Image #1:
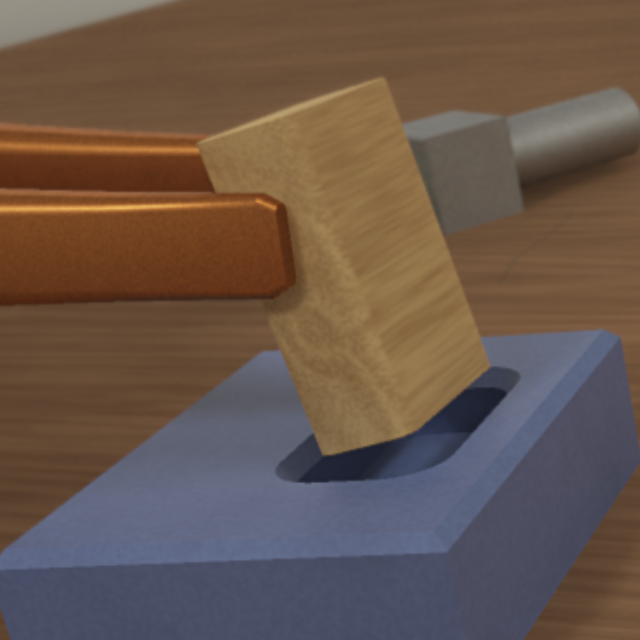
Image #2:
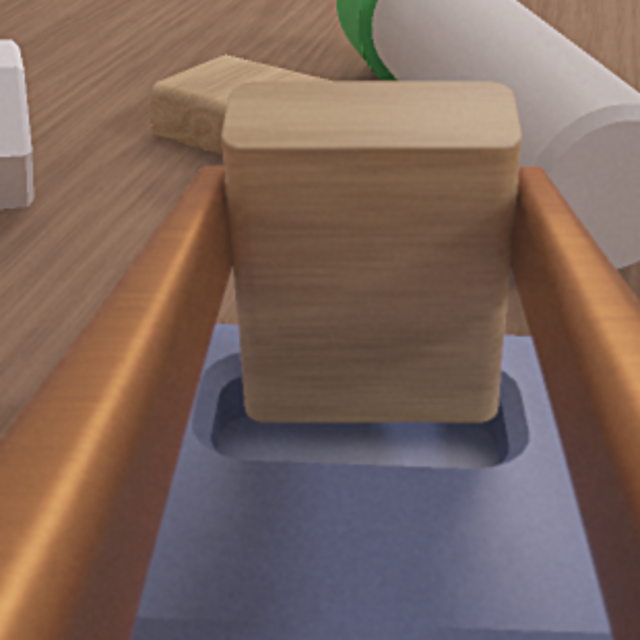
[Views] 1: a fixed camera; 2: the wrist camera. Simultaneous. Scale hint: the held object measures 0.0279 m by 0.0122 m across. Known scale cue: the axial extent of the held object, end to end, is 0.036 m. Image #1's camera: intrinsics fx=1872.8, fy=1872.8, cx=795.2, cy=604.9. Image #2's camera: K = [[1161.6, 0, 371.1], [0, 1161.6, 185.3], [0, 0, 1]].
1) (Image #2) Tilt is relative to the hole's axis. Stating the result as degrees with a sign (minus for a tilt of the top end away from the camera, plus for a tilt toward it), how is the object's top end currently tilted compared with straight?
+11°

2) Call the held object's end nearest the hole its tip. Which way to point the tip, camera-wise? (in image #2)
Toward the camera.

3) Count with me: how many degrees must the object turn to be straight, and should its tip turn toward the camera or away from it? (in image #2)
11 degrees, toward the camera.

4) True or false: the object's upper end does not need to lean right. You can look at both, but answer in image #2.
false

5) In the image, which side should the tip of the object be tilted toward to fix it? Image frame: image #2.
Left

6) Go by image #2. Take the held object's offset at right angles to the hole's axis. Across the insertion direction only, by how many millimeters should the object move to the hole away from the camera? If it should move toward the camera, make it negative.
-1.7 mm

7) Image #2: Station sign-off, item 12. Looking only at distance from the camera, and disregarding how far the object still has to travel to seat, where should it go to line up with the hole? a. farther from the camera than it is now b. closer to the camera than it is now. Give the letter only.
b

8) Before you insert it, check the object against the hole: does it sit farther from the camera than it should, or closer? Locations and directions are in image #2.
Farther

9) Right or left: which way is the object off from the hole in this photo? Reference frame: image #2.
It's off to the right.

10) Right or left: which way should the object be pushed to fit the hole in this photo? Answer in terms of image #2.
It should be pushed to the left.

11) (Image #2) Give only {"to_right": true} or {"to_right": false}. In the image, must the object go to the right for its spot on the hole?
{"to_right": false}
